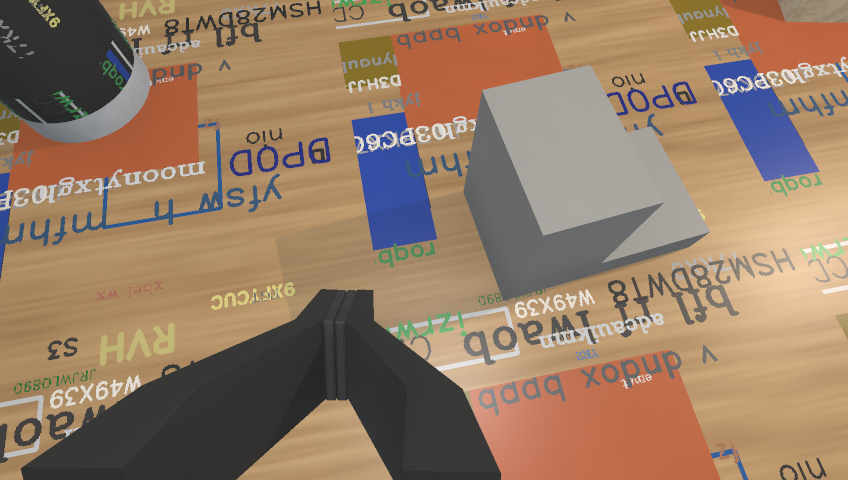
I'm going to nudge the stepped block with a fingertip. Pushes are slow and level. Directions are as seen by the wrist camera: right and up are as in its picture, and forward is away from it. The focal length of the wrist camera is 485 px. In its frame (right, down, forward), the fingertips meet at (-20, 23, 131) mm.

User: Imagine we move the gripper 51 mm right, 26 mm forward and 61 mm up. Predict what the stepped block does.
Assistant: It slides, and turns clockwise by about 15° (seen from above).

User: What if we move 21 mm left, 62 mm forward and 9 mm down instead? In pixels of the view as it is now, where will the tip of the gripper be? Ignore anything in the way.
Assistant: (320, 321)

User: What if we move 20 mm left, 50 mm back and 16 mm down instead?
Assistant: (182, 477)
